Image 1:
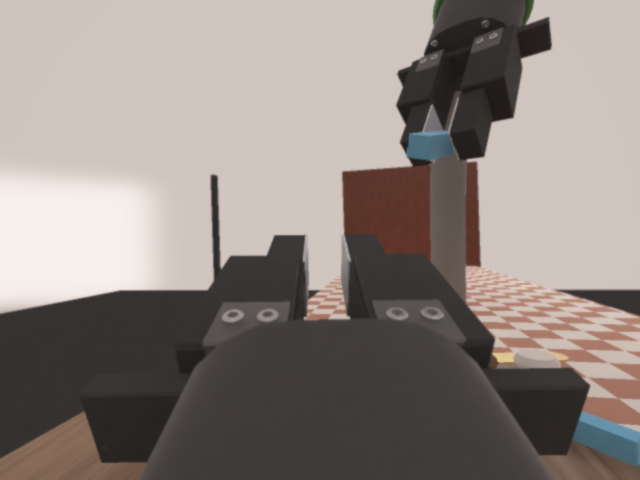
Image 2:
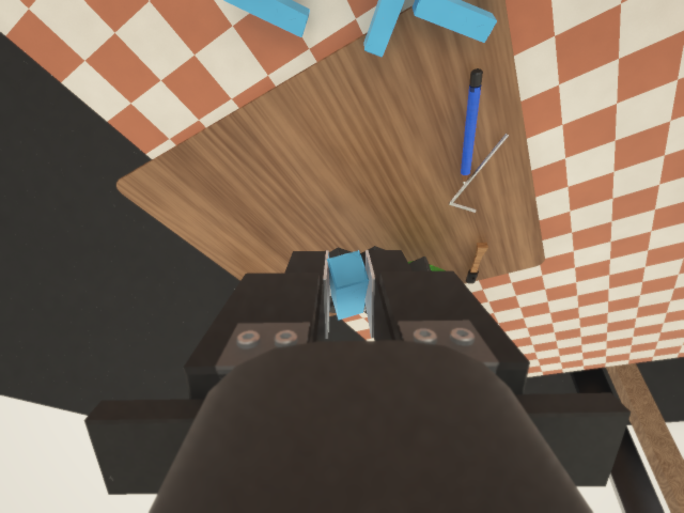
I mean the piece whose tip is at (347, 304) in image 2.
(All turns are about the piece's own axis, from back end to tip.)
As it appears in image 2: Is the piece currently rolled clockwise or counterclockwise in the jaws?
Counterclockwise
